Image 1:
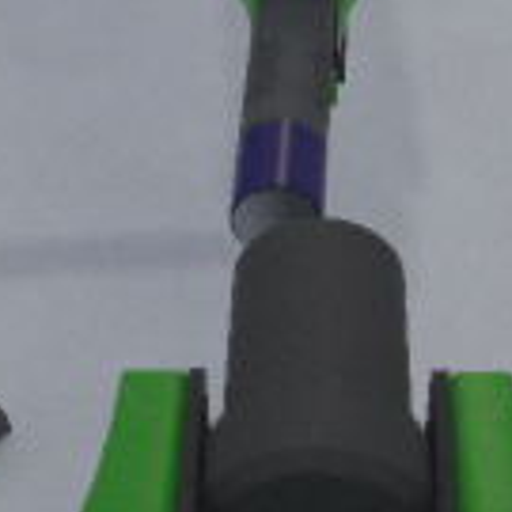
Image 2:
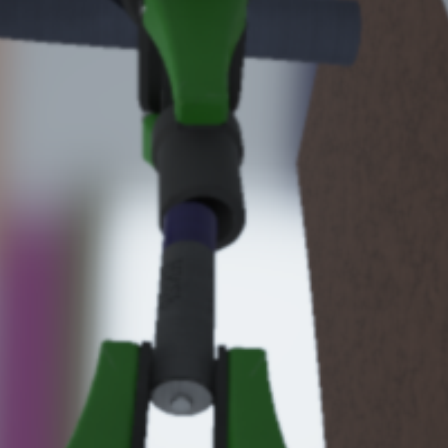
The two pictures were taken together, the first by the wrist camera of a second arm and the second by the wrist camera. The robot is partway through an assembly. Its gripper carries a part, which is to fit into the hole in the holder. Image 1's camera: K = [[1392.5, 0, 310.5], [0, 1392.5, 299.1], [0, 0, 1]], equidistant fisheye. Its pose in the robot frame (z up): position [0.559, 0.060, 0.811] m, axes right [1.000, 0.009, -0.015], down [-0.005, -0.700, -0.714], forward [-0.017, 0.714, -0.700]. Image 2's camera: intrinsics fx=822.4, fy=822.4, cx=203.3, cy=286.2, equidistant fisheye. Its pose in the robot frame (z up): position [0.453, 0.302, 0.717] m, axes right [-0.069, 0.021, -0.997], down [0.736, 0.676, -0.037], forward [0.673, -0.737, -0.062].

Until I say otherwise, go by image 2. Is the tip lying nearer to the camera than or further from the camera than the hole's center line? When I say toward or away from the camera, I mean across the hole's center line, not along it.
Nearer
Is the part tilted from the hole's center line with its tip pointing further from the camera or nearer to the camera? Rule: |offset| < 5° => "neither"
neither
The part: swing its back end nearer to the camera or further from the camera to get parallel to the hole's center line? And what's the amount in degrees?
Nearer, 1°
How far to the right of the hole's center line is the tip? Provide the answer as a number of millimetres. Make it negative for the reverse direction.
-2.4
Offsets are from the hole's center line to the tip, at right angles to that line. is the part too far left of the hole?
yes
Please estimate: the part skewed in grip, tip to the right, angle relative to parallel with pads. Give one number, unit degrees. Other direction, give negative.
0
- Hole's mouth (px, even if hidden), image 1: (318, 280)
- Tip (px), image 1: (276, 222)
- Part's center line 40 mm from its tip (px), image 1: (294, 13)
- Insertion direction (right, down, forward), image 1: [-0.01, 0.68, -0.73]
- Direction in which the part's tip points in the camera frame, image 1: [-0.04, 0.73, -0.69]
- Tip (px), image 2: (190, 222)
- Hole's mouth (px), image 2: (202, 221)
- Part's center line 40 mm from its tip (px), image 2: (182, 379)
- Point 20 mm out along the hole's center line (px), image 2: (206, 287)
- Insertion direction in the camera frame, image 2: [-0.04, -0.68, 0.74]
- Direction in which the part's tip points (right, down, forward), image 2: [0.02, -0.70, 0.72]
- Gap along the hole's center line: 6.1 mm
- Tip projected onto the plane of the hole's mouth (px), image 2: (189, 203)
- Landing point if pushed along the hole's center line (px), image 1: (274, 260)
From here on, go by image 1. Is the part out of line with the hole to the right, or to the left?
left
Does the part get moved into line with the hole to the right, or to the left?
right
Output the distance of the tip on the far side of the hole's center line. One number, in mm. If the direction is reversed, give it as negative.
-2.8
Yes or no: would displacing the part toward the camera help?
No
